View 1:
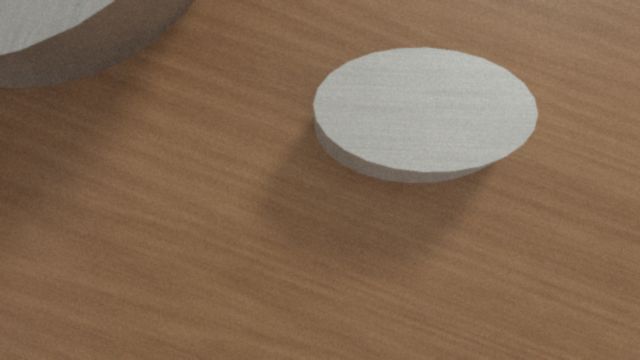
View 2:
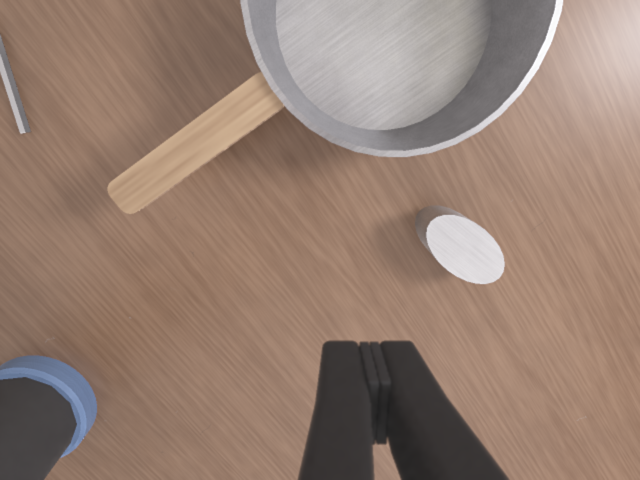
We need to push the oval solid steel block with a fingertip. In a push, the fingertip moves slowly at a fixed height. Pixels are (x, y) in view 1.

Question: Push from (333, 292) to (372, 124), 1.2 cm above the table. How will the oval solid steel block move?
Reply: It slides, and turns clockwise by about 35° (seen from above).
